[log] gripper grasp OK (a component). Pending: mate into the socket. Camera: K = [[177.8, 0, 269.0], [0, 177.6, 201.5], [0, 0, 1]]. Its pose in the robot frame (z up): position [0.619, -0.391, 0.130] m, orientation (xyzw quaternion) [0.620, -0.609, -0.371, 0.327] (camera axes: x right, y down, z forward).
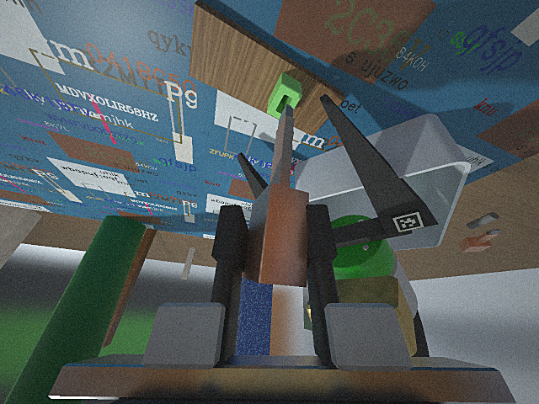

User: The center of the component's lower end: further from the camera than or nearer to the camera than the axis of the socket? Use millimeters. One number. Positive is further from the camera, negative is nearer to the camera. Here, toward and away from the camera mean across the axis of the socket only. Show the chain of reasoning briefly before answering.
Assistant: Tip at (286,108), socket at (283,104)
Gap along the axis ≈ 11.0 mm
Pushed straight in, it lands at (286,97)
Its miss has a component of 7.8 px nearer to the camera
Scale that way ≈ 1.74 px/mm
Offset = 7.8 / 1.74 = 4.5 mm
Final answer: -4.5

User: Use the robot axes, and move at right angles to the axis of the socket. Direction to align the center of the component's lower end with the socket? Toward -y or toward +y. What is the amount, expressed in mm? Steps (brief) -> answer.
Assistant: Move to the right ≈ -1.6 mm, along [0.03, -1.00, 0.00]
Move further from the camera ≈ 4.5 mm, along [-1.00, -0.03, 0.00]
y: -1.6 × -1.0 + 4.5 × -0.03 = 1.5 mm
Final answer: +y, 1.5 mm

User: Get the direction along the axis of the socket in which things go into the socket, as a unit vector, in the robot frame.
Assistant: [0.00, 0.00, -1.00]

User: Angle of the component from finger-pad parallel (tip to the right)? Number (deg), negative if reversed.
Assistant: 6

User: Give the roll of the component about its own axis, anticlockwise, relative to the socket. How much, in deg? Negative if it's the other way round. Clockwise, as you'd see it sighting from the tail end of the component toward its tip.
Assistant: 5

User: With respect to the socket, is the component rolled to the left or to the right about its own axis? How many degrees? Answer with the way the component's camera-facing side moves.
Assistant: left, 5°

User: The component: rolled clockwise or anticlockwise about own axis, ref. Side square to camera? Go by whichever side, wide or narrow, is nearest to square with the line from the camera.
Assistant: clockwise

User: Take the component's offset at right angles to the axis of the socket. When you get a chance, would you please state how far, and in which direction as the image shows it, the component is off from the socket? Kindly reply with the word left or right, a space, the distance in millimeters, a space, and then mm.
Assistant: right 1.6 mm

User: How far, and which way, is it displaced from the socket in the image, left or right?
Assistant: 1.6 mm right

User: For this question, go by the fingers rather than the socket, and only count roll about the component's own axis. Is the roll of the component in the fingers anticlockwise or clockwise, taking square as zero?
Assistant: clockwise

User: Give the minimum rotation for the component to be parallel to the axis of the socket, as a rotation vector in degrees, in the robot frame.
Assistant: [3, 10, 0]

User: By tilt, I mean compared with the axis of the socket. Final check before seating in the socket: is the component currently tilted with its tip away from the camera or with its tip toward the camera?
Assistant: It is tilted with its tip 9° toward the camera.
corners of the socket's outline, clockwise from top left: (284,94), (292,98), (283,114), (275,110)
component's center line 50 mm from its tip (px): (278,194)
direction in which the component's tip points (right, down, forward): [0.11, -0.93, 0.36]
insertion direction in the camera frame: [0.06, -0.86, 0.51]
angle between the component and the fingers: 14°
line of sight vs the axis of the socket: 31°
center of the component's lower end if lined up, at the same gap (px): (283,116)
